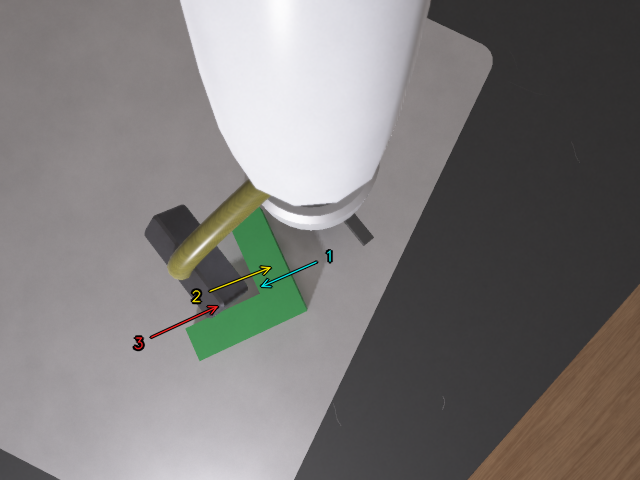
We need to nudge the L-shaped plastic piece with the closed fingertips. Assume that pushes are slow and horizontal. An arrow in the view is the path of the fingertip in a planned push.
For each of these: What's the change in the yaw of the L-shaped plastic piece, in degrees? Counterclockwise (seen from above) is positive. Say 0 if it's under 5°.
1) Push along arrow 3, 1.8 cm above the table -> 0
